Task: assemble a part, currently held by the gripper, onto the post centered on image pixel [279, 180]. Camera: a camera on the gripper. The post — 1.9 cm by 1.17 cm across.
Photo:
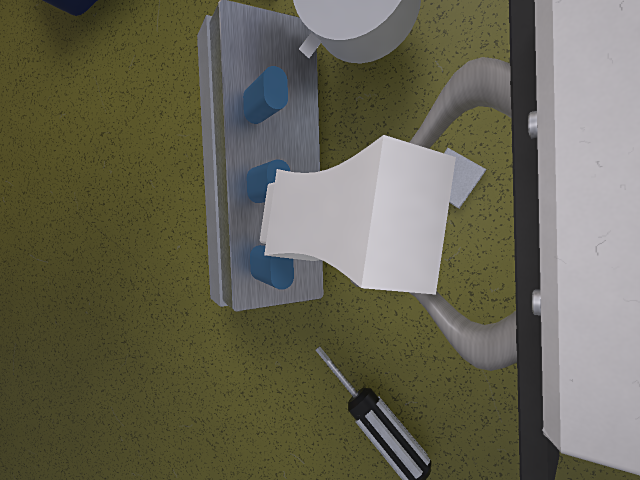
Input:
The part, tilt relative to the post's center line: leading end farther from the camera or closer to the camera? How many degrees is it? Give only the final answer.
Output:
3 degrees farther
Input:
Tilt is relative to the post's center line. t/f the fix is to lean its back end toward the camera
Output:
false
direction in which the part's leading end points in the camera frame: [-0.43, -0.06, 0.90]
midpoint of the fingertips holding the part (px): [351, 222]
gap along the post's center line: 5.5 mm
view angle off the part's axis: 20 degrees
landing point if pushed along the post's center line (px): [279, 216]
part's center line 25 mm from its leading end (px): [306, 216]
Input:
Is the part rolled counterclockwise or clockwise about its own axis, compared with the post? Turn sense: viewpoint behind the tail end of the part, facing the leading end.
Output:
clockwise
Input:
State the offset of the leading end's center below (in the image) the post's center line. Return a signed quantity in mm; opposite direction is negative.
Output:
16.4
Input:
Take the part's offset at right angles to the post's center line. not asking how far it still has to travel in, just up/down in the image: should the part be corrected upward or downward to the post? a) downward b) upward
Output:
b
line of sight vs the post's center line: 23 degrees
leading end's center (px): [283, 216]
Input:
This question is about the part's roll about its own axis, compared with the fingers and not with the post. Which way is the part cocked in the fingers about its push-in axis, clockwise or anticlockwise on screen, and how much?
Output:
clockwise, 11°
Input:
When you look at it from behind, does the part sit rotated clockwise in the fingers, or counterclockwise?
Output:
clockwise
